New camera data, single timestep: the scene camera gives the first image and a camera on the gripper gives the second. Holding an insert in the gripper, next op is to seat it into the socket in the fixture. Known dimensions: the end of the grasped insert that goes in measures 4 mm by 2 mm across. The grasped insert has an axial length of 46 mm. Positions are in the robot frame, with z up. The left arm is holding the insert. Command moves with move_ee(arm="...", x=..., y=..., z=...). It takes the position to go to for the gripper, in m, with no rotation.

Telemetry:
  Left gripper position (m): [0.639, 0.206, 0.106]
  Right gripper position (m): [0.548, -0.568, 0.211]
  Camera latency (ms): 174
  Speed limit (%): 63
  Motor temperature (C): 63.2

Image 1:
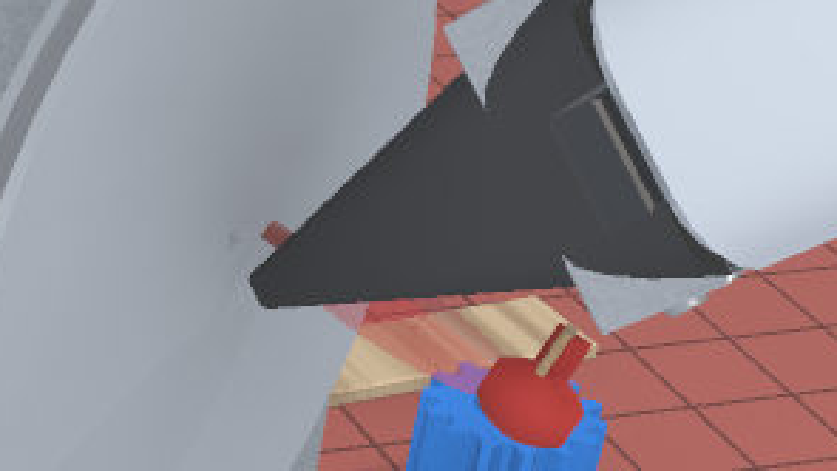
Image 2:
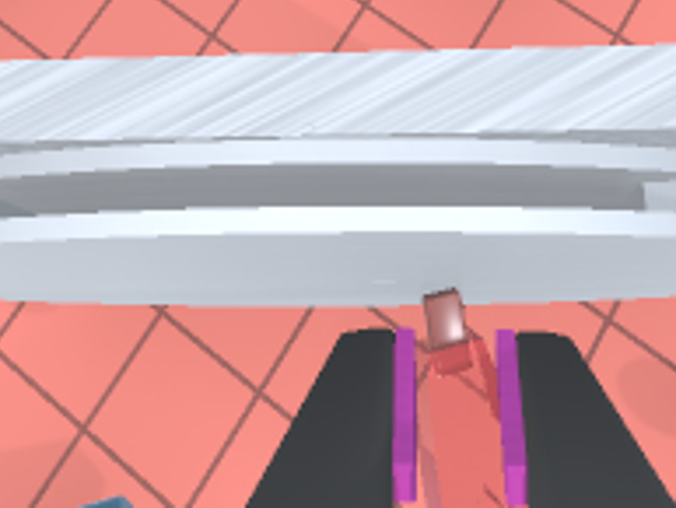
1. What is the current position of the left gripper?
[0.639, 0.206, 0.106]
